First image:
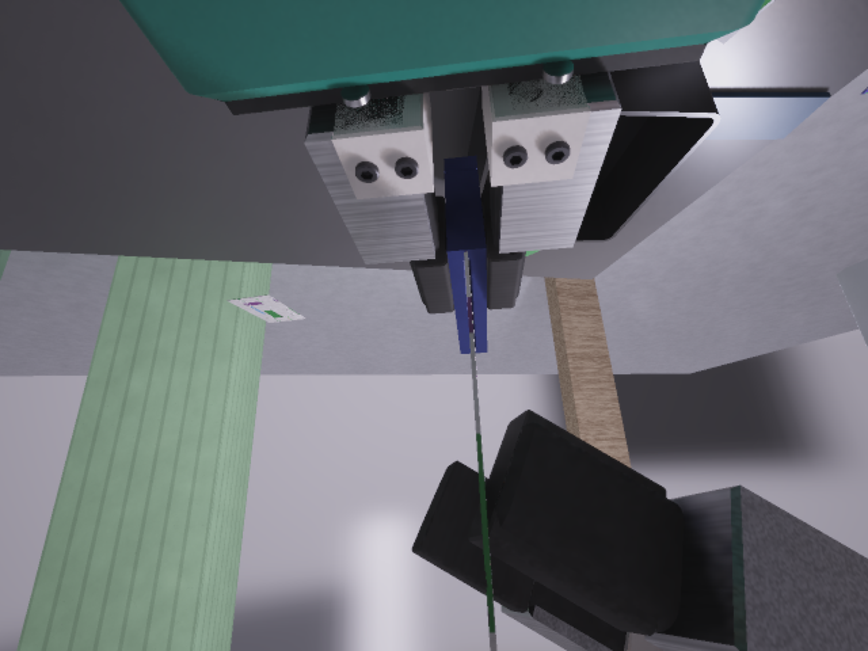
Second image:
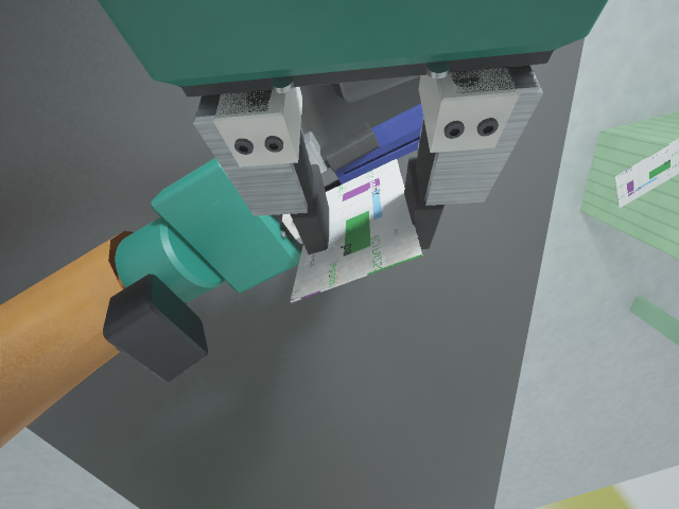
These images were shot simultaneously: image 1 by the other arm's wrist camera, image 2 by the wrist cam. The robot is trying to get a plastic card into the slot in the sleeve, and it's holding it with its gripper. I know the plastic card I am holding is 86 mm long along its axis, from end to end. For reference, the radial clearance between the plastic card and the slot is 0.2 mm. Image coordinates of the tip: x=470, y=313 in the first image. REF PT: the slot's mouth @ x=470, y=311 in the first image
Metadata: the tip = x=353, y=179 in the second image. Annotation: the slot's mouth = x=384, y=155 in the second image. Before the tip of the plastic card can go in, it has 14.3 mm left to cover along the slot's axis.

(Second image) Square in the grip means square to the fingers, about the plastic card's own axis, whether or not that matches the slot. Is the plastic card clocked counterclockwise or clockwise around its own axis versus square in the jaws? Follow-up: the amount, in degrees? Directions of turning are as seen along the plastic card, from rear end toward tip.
counterclockwise, 22.9°
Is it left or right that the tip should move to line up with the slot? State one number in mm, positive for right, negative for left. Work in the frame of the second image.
+19.1
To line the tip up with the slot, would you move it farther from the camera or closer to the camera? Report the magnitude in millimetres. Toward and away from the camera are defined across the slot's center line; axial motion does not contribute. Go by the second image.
closer, 7.3 mm
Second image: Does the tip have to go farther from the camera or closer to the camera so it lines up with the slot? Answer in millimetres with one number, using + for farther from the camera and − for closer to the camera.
-7.3
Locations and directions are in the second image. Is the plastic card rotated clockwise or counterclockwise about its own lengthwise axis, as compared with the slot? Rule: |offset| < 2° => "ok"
ok
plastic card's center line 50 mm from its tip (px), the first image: x=484, y=500
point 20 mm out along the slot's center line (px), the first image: x=474, y=362
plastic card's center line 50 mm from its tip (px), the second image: x=352, y=226
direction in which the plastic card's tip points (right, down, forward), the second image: [0.04, -0.61, 0.80]
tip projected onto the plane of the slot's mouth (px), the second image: x=354, y=169
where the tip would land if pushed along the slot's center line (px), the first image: x=468, y=275
